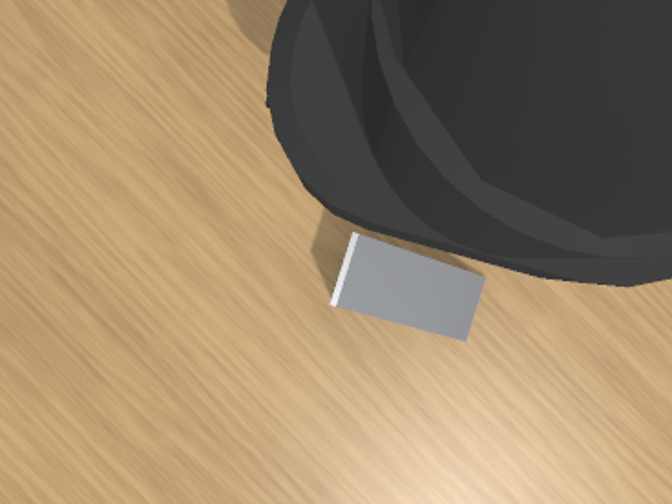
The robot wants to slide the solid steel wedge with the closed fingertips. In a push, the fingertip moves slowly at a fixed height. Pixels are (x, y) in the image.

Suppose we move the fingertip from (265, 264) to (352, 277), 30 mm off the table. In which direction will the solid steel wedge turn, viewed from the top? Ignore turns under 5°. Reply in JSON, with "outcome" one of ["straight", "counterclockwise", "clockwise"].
{"outcome": "straight"}
